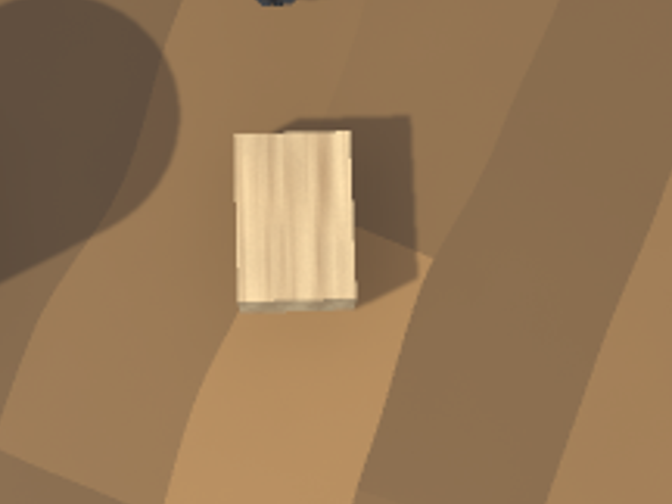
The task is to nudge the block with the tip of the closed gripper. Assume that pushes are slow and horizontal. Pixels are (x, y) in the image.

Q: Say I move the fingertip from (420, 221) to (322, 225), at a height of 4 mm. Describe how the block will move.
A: It slides along with almost no turn.

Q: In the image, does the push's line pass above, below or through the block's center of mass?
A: Through it

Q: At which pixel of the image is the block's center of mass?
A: (294, 222)

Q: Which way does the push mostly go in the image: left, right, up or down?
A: left
